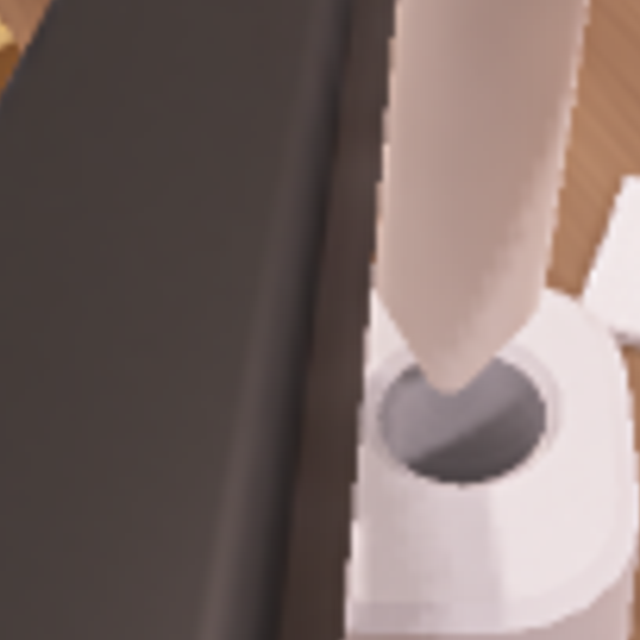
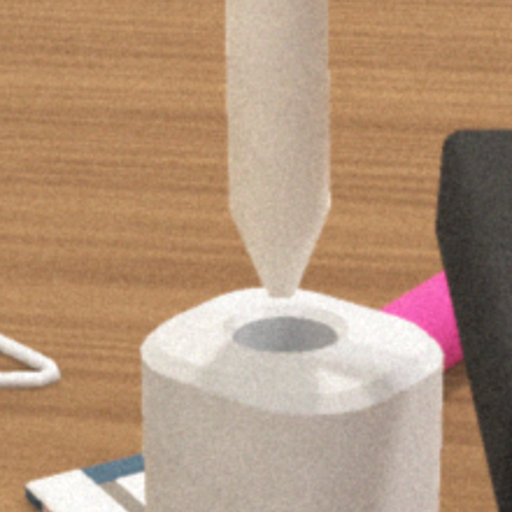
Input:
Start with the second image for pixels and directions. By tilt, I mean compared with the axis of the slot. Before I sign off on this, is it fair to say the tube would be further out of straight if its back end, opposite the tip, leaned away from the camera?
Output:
Yes

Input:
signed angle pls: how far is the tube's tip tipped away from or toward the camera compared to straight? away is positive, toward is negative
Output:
-9°
